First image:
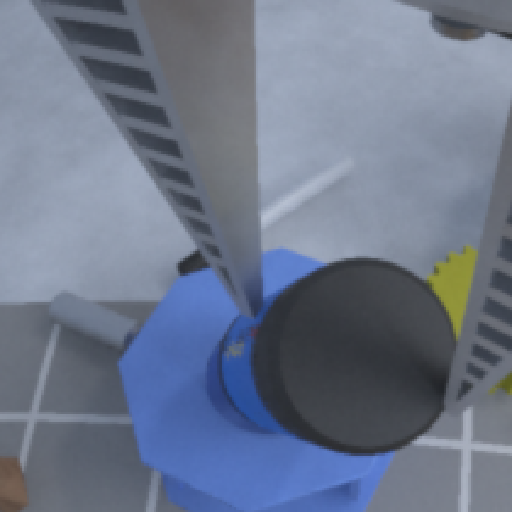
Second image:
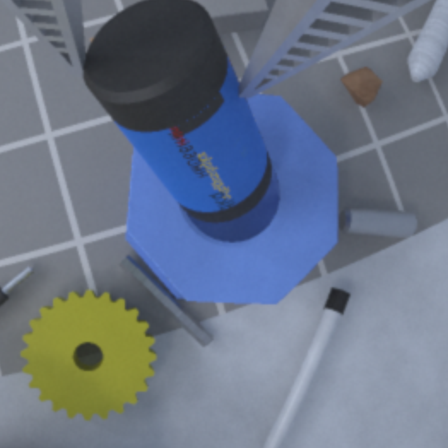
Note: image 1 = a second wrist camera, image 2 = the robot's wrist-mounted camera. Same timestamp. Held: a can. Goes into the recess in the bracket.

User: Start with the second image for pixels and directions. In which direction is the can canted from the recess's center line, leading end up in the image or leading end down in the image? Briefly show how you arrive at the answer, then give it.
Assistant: Leading end at [223, 178]
50 mm back along its center line: [177, 99]
If it were straight, that would be at [257, 141]
The difference has a component of 51.2 px up in the image
At about 3.22 px/mm, that's 51.2 / 3.22 = 15.9 mm
Its rear end leans asin(15.9 / 50) = 19° that way, so its leading end points down in the image
Final answer: down
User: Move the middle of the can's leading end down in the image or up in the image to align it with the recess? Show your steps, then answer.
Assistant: Leading end at [223, 178], recess at [232, 190]
Gap along the axis ≈ 13.0 mm
Pushed straight in, it lands at [217, 184]
Its miss has a component of 6.4 px up in the image
Scale that way ≈ 2.43 px/mm
Offset = 6.4 / 2.43 = 2.6 mm
Final answer: down
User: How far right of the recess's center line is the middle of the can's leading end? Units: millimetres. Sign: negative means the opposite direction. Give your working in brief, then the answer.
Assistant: Leading end at [223, 178], recess at [232, 190]
Gap along the axis ≈ 13.0 mm
Pushed straight in, it lands at [217, 184]
Its miss has a component of 15.1 px left
Scale that way ≈ 2.4 px/mm
Offset = 15.1 / 2.4 = 6.3 mm
Final answer: -6.3
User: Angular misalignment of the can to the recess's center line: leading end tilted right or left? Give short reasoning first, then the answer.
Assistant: Leading end at [223, 178]
50 mm back along its center line: [177, 99]
If it were straight, that would be at [257, 141]
The difference has a component of 71.5 px left
At about 3.3 px/mm, that's 71.5 / 3.3 = 21.7 mm
Its rear end leans asin(21.7 / 50) = 26° that way, so its leading end points right
Final answer: right
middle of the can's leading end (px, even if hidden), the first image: [283, 363]
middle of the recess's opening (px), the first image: [271, 371]
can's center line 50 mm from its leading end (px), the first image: [331, 359]
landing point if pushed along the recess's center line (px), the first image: [286, 384]
